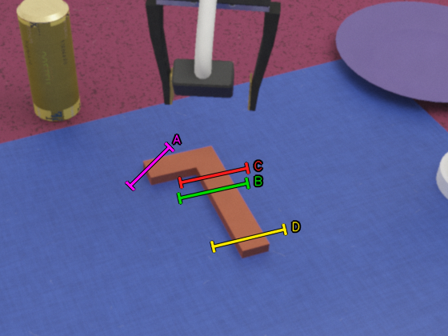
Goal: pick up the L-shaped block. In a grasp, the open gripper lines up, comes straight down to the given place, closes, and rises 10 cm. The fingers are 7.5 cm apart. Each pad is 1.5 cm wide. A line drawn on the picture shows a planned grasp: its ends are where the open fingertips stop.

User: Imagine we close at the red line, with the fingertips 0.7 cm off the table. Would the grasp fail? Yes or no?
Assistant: No
